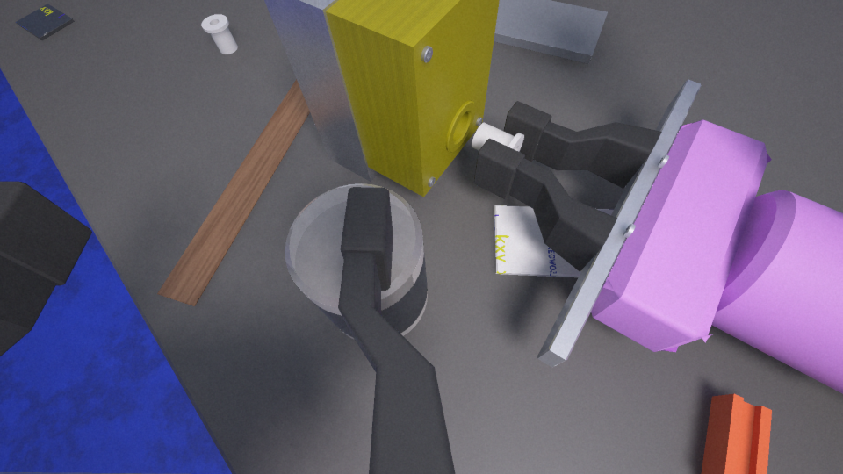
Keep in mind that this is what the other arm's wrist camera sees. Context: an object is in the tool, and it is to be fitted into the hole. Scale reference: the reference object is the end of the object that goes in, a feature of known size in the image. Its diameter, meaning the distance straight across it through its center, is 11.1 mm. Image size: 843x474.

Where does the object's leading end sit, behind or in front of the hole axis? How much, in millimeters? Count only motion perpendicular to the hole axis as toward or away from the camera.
0 mm

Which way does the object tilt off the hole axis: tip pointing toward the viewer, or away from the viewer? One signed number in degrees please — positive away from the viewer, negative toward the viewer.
0

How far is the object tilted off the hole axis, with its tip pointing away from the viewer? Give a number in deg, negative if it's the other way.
0

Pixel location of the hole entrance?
(462, 127)

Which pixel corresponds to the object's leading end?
(478, 135)

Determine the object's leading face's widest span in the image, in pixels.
28

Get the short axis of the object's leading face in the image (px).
7

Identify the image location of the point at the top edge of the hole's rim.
(469, 112)

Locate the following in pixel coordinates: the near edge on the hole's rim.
(457, 125)

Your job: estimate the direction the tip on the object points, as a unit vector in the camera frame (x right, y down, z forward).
[-0.82, -0.49, 0.29]

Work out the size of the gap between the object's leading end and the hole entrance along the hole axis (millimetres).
8

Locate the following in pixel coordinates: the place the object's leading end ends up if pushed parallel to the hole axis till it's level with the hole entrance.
(462, 127)
